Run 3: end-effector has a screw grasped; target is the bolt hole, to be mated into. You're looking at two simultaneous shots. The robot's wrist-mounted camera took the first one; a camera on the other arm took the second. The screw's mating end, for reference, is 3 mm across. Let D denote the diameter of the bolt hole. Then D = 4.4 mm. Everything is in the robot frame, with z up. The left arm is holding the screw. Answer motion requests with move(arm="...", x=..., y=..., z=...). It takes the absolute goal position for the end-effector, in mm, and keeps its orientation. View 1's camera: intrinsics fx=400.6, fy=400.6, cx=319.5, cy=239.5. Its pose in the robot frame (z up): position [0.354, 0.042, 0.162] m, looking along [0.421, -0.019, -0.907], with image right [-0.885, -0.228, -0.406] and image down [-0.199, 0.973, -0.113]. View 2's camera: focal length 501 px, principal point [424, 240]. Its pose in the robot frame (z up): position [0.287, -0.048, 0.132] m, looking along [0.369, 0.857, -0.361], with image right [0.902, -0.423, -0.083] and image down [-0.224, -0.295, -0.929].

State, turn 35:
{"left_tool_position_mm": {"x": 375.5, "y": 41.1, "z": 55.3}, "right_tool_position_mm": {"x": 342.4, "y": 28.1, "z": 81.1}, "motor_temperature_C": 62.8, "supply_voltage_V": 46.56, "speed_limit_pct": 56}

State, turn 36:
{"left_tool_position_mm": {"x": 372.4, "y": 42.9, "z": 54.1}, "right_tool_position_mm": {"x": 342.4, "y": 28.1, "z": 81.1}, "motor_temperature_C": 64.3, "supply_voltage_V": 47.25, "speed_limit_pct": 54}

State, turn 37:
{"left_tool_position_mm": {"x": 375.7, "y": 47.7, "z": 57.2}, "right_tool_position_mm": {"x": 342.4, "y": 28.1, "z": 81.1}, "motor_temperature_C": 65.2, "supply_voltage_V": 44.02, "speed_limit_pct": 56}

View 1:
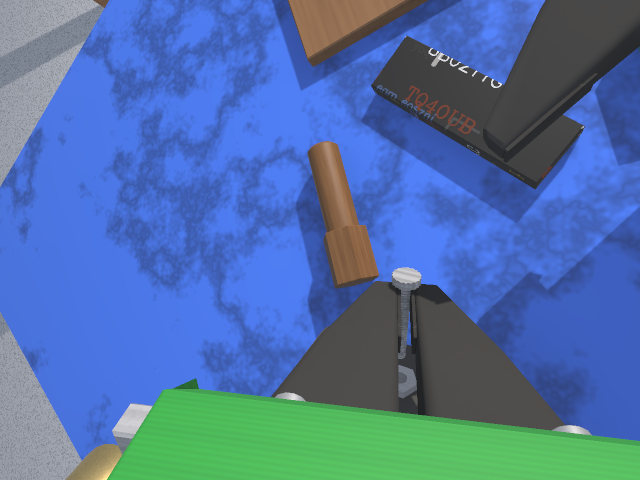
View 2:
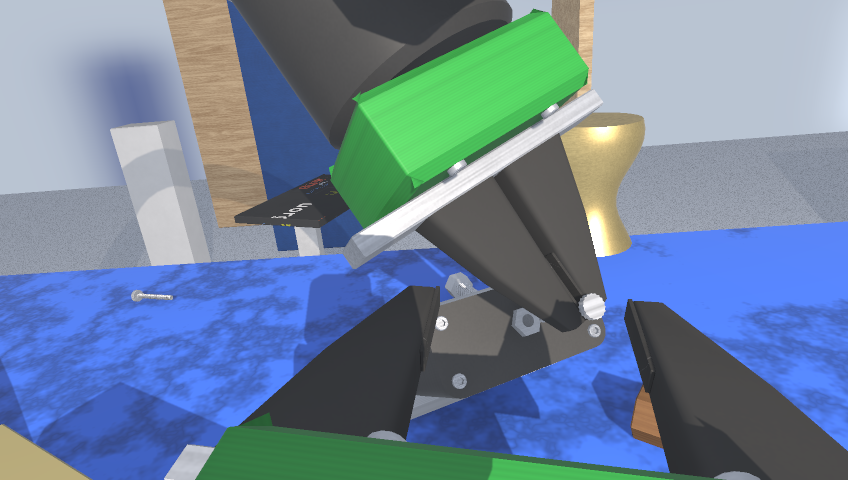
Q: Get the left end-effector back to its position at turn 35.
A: move(arm="left", x=375.5, y=41.1, z=55.3)

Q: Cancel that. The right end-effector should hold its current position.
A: move(arm="right", x=342.4, y=28.1, z=81.1)
